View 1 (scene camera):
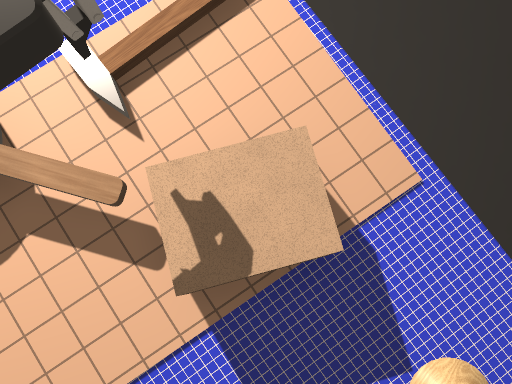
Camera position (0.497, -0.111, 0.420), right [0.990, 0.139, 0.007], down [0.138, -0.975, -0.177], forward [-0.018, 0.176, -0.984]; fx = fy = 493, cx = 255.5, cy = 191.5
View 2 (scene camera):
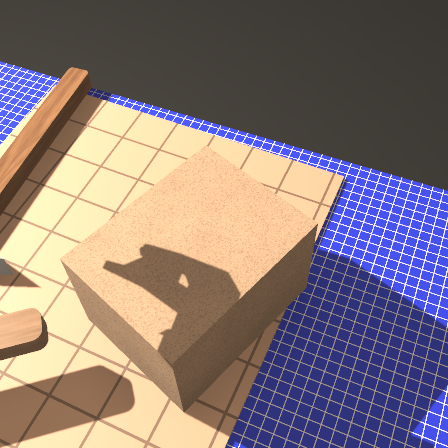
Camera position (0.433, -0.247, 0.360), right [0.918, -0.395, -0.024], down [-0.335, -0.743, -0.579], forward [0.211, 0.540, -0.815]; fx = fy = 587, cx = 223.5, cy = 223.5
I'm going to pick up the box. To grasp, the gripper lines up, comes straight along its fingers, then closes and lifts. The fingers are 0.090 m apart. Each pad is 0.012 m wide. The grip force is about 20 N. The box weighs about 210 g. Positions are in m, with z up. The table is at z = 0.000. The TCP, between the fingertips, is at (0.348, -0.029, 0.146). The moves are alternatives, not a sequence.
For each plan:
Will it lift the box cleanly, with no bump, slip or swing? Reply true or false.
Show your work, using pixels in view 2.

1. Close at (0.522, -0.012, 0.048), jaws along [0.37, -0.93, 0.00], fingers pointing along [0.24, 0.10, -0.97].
Open fingertips: (174, 156) and (267, 227)
Their height above the table: 0.048 m
Way in: a finger hits the box at (253, 214).
Answer: false

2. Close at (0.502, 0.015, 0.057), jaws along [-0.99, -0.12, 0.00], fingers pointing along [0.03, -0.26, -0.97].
Open fingertips: (116, 189) and (233, 137)
Their height above the table: 0.057 m
Way in: clear.
Between the pads: nothing. They close 0.008 m to the side of it.
Answer: false
